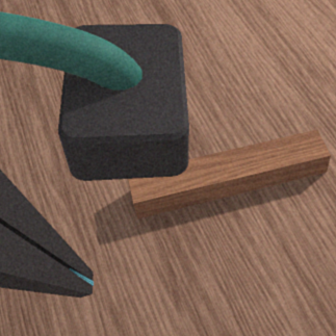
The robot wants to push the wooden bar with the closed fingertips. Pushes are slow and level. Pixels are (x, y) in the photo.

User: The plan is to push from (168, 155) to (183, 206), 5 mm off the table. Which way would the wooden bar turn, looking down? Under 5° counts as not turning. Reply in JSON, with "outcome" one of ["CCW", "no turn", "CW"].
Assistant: {"outcome": "CCW"}
